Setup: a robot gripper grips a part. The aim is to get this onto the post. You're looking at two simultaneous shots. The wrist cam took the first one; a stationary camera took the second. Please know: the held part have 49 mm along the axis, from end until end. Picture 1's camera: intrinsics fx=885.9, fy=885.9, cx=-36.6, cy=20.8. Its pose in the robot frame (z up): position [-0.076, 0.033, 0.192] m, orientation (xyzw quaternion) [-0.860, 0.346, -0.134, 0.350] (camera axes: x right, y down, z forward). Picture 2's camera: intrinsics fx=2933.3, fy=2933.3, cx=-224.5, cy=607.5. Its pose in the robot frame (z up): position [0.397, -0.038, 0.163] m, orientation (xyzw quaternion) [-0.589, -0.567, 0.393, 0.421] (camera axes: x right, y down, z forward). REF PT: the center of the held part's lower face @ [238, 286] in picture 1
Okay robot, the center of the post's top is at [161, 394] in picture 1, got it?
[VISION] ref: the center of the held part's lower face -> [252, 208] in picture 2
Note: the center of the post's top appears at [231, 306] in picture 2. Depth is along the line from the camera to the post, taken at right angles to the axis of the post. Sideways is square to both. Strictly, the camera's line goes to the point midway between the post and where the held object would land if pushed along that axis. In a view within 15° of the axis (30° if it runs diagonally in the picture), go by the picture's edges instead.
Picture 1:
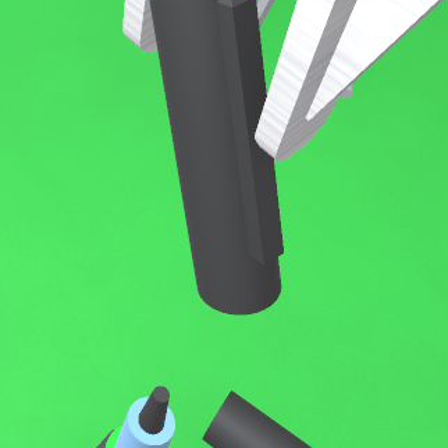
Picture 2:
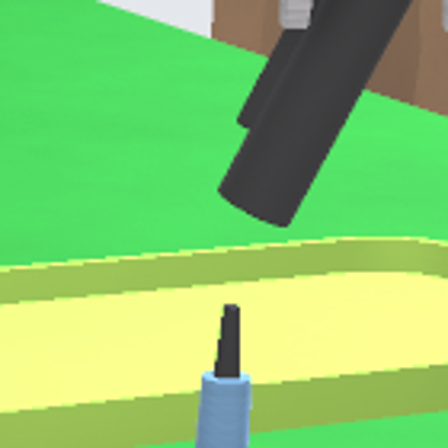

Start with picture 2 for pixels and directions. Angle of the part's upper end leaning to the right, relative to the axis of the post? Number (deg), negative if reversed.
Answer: 24
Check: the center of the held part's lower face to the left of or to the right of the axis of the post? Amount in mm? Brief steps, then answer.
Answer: Lower end at [252, 208], post at [231, 306]
Gap along the axis ≈ 17.2 mm
Pushed straight on, it lands at [244, 327]
Its miss has a component of 13.9 px to the right
Scale that way ≈ 6.97 px/mm
Offset = 13.9 / 6.97 = 2.0 mm
Answer: Right, 2.0 mm
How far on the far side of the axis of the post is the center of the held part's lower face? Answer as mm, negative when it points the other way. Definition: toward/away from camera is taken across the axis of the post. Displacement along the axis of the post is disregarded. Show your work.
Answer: Picture 2: lower end at [252, 208], post at [231, 306]
Picture 1: lower end at [238, 286], post at [161, 394]
Let g be the gap along the axis, d the offset away from picture 2's camera, and s the offset to the right in picture 2
s ≈ 2.0 mm
In picture 2 it looks 13.8 mm out along the axis: 0.97 g + 0.23 d = 13.8
In picture 1 it looks 17.6 mm out along the axis: 0.4 g - 0.79 d + 0.46 s = 17.6
Solving: g = 17.2 mm, d = -12.4 mm
Answer: -12.4
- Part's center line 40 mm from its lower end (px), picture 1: [203, 37]
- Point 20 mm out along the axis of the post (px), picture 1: [183, 334]
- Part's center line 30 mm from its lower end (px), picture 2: [356, 16]
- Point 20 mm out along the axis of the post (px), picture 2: [240, 171]
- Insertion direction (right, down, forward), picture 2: [-0.01, 0.94, 0.34]
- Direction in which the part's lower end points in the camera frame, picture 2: [-0.42, 0.83, 0.36]
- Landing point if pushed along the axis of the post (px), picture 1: [215, 340]
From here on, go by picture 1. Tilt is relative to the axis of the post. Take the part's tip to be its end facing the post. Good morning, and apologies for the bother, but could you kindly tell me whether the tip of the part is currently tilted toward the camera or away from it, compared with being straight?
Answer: Toward
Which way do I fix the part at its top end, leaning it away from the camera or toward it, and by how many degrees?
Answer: Toward the camera, 11°
